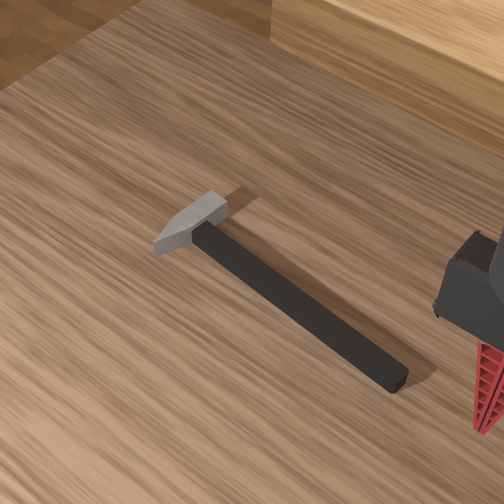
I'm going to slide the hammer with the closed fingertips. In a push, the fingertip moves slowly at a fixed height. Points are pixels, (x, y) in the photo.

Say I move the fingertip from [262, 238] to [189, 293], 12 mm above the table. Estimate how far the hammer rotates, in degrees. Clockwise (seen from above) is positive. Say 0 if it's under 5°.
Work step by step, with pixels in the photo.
In the photo, it goes mostly left.
The center of mass is at [208, 233].
The push's line passes below the center of mass.
Pushing left, below the center of mass, turns it clockwise.
Answer: 53
